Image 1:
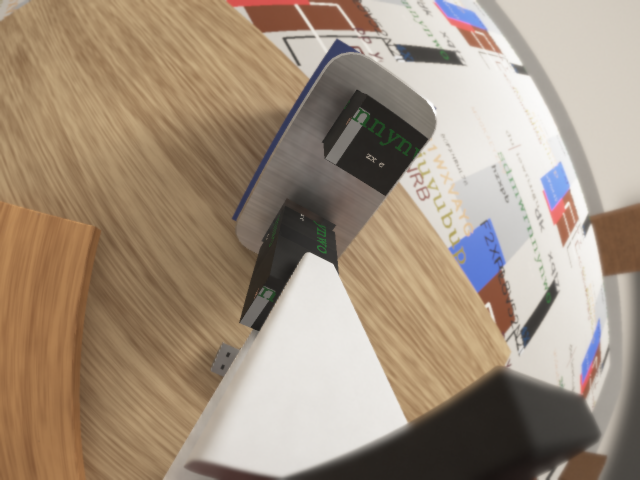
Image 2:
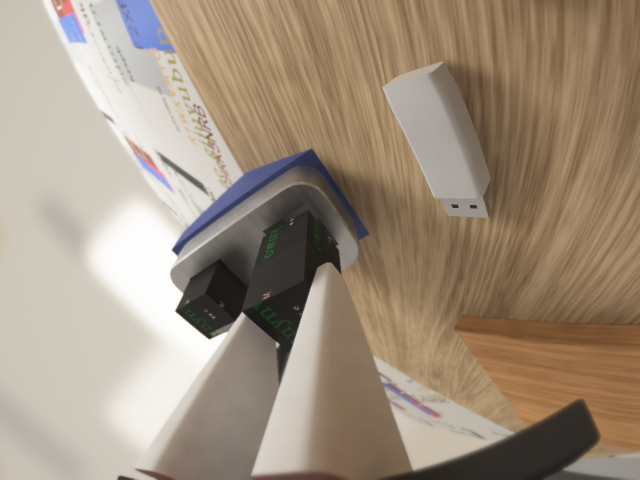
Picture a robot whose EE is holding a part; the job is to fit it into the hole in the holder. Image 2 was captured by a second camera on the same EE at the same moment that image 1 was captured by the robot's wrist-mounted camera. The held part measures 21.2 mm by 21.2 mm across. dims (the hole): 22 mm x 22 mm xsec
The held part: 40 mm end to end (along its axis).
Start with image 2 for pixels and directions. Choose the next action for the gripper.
It's lined up and straight, so slide it straight in.
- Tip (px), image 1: (296, 239)
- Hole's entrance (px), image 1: (297, 233)
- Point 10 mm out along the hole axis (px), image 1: (296, 246)
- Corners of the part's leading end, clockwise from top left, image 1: (285, 205), (334, 231), (306, 270), (260, 247)
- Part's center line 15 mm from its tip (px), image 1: (293, 262)
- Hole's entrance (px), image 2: (301, 237)
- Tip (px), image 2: (301, 243)
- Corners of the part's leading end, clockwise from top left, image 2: (262, 236), (308, 209), (339, 250), (295, 273)
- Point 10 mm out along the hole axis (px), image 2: (299, 251)
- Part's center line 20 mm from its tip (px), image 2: (298, 275)
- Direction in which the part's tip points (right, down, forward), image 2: [0.00, -0.54, 0.84]
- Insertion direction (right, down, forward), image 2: [0.00, -0.54, 0.84]
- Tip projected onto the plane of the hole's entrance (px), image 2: (301, 237)
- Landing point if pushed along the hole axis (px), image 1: (297, 233)
